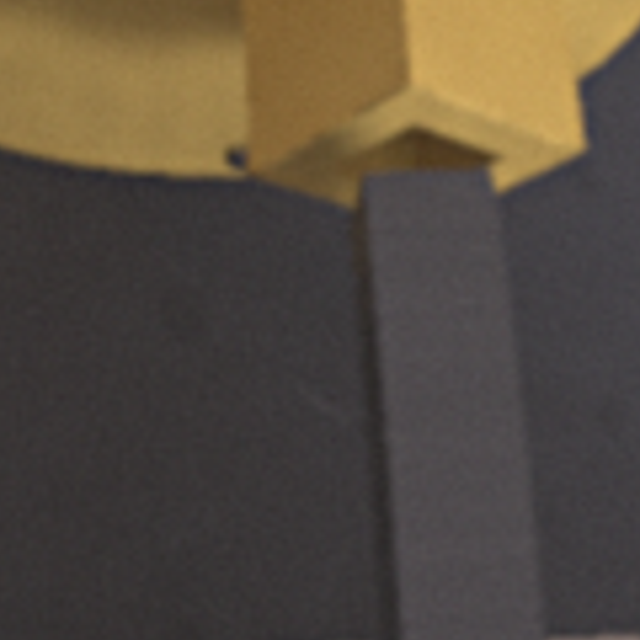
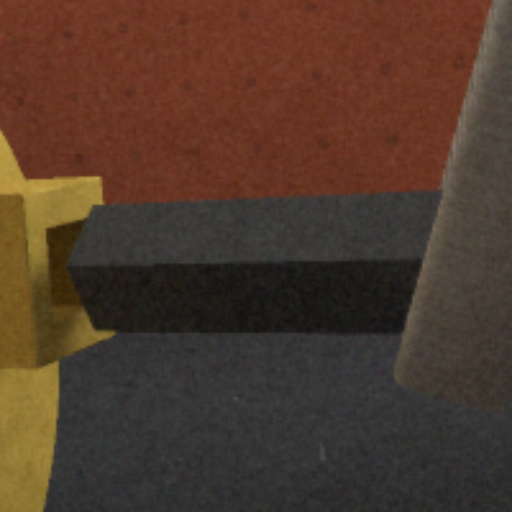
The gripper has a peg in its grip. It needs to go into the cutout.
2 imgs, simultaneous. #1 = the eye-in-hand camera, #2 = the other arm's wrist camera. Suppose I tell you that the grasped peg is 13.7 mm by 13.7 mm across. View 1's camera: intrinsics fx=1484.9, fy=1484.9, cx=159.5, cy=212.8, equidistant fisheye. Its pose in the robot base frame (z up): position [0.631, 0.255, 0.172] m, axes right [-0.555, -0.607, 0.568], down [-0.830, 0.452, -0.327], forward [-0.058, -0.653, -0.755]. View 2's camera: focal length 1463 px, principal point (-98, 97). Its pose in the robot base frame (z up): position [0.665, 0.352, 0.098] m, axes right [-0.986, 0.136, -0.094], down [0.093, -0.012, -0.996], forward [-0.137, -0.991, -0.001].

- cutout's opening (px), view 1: (416, 164)
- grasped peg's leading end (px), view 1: (418, 196)
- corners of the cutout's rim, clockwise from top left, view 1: (325, 170), (414, 123), (507, 157), (418, 200)
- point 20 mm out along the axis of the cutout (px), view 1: (429, 338)
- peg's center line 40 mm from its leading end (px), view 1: (453, 566)
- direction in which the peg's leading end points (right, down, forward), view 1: [-0.04, -0.93, 0.37]
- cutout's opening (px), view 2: (71, 268)
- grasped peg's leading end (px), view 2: (93, 268)
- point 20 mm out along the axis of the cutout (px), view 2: (191, 266)
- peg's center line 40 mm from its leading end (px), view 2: (356, 263)
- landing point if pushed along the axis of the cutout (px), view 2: (71, 268)
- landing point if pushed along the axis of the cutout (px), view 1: (416, 164)
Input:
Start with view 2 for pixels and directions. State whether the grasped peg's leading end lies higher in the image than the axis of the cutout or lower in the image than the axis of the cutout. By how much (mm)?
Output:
0 mm
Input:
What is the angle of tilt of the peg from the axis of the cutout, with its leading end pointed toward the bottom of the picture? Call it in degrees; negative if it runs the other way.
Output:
0
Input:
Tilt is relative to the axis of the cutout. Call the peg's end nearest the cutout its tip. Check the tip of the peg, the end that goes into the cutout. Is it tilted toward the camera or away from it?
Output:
Toward the camera
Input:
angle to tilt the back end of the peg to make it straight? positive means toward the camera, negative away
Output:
+2°
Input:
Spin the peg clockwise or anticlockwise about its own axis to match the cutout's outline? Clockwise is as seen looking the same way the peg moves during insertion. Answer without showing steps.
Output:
clockwise
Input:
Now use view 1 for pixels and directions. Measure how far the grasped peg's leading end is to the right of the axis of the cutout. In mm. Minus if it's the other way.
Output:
0
